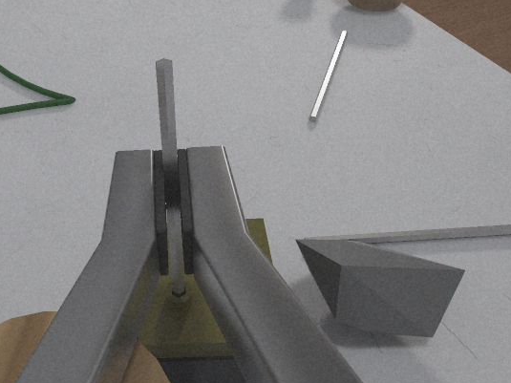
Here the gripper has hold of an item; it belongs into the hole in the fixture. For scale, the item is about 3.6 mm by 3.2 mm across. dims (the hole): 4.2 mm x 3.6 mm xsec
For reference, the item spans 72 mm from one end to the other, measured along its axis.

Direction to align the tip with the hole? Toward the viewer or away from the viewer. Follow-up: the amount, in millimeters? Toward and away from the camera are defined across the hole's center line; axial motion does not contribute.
0.2 mm away
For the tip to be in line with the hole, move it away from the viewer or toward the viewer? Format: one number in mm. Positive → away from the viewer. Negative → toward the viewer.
0.2
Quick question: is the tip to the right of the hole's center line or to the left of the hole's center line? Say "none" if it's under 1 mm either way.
none
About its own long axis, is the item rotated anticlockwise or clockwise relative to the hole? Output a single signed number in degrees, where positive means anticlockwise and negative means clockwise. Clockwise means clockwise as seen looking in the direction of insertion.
0
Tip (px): (178, 288)
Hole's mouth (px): (178, 290)
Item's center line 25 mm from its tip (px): (174, 227)
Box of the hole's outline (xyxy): [171, 284, 185, 297]
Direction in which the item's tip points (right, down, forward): [0.09, 0.77, 0.63]
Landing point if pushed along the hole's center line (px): (178, 291)
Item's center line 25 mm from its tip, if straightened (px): (174, 227)
